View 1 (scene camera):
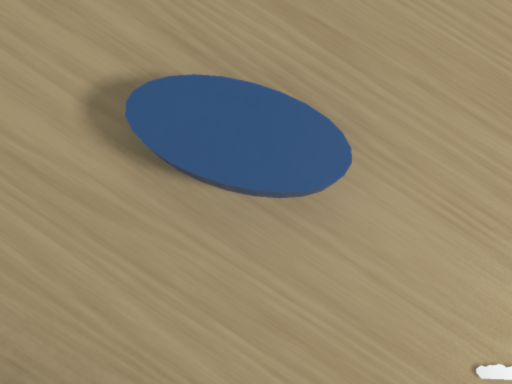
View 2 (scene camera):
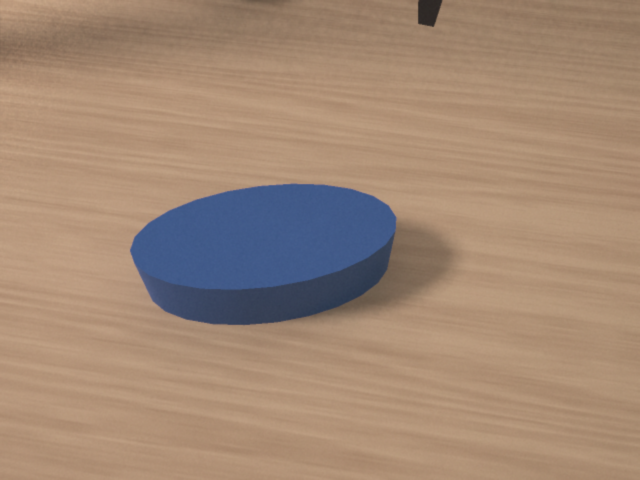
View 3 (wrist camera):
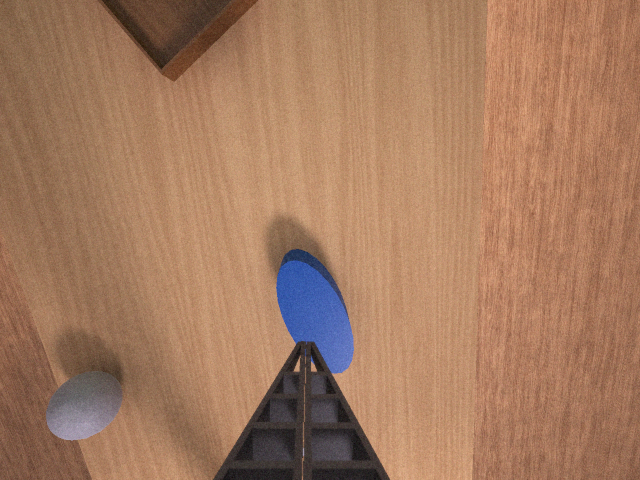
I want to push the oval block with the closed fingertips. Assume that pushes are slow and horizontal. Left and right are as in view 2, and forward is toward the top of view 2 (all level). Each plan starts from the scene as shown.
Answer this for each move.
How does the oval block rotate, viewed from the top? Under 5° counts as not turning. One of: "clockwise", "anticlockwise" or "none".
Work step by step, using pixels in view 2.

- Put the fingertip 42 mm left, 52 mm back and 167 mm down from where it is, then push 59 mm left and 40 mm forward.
Center of mass: [268, 254]
Path: [297, 371] to [188, 298]
Looking along the push, its line passes 40 mm left of the center of mass.
Pushing on the left turns it clockwise.
Answer: clockwise

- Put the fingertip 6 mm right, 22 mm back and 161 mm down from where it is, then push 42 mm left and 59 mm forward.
Center of mass: [268, 254]
Path: [392, 311] to [312, 217]
Looking along the push, its line passes 36 mm right of the center of mass.
Pushing on the right turns it counterclockwise.
Answer: anticlockwise

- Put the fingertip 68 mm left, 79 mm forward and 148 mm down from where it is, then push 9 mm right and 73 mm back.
Center of mass: [268, 254]
Path: [257, 146] to [268, 252]
The line of the push goes through the center of mass.
That leaves almost no lever to turn it.
Answer: none

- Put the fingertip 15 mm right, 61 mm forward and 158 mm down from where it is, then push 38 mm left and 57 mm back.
Center of mass: [268, 254]
Path: [399, 181] to [336, 265]
Looking along the push, its line passes 32 mm left of the center of mass.
Pushing on the left turns it clockwise.
Answer: clockwise

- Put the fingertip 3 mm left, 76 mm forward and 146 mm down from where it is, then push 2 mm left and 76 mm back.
Center of mass: [268, 254]
Path: [369, 147] to [371, 258]
Looking along the push, its line passes 54 mm left of the center of mass.
Pushing on the left turns it clockwise.
Answer: clockwise

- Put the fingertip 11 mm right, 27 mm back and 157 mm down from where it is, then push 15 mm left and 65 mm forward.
Center of mass: [268, 254]
Path: [403, 317] to [368, 211]
Looking along the push, its line passes 60 mm right of the center of mass.
Pushing on the right turns it counterclockwise.
Answer: anticlockwise

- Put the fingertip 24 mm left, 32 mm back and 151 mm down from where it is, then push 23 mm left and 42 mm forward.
Center of mass: [268, 254]
Path: [334, 320] to [290, 247]
Looking along the push, its line passes 12 mm right of the center of mass.
Pushing on the right turns it counterclockwise.
Answer: anticlockwise

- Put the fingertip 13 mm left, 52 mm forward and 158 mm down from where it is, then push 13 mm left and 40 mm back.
Center of mass: [268, 254]
Path: [352, 193] to [330, 252]
Looking along the push, its line passes 30 mm left of the center of mass.
Pushing on the left turns it clockwise.
Answer: clockwise
